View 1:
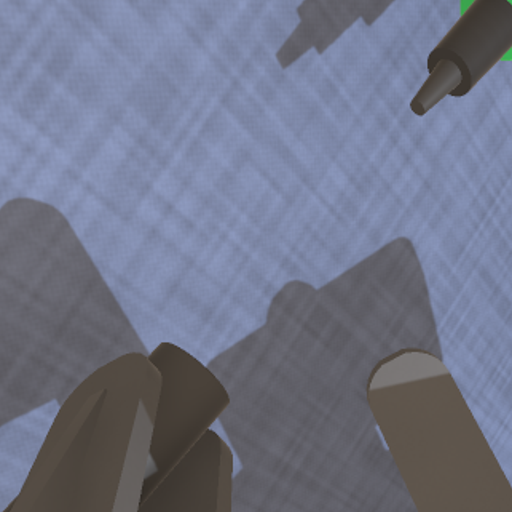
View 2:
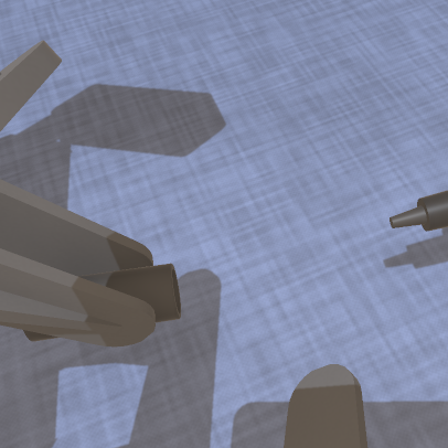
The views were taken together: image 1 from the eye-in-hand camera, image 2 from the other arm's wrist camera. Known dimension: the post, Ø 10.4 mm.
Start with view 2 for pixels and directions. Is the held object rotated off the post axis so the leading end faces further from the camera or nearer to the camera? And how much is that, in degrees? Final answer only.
3 deg further
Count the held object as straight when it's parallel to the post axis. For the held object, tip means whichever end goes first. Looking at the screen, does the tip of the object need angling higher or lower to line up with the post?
Higher
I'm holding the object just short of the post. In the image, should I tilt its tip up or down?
Up
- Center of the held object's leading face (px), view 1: (195, 373)
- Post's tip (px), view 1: (417, 108)
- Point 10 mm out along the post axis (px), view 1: (381, 147)
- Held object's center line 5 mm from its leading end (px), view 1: (175, 395)
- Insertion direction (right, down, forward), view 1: [0.64, -0.75, 0.18]
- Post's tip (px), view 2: (391, 222)
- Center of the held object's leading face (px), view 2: (176, 291)
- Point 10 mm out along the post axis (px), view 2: (356, 231)
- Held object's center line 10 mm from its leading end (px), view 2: (136, 296)
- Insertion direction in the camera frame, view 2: [0.96, -0.25, 0.12]
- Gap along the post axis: 59.6 mm
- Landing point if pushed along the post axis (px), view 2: (395, 235)
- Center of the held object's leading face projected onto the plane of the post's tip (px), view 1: (418, 124)
